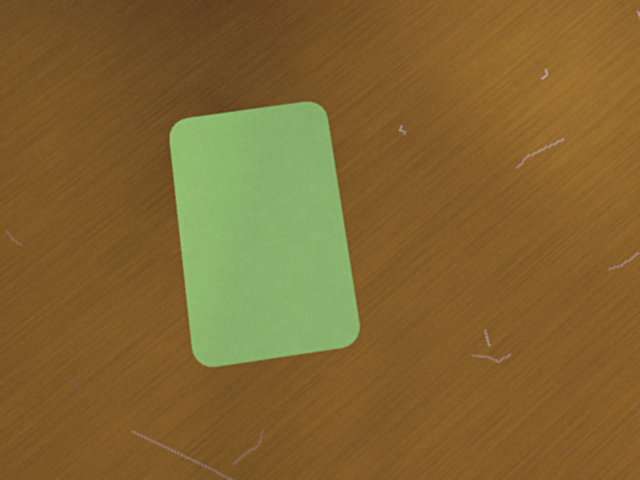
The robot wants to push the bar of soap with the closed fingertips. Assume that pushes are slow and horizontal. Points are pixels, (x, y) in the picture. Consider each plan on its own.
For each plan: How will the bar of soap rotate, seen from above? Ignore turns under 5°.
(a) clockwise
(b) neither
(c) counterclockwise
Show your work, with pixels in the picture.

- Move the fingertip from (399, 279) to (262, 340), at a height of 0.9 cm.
Center of mass: (265, 235)
Looking along the push, its line passes 3.5 cm left of the center of mass.
Pushing on the left turns it clockwise.
Answer: a

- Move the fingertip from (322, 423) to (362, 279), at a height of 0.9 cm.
Center of mass: (265, 235)
Looking along the push, its line passes 3.9 cm right of the center of mass.
Pushing on the right turns it counterclockwise.
Answer: c

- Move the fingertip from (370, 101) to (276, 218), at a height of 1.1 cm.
Center of mass: (265, 235)
Looking along the push, its line passes 0.1 cm right of the center of mass.
The fingertip meets that side 44° from head-on, so it slides along it, and the force ends up right of the center of mass.
That turns it counterclockwise.
Answer: c
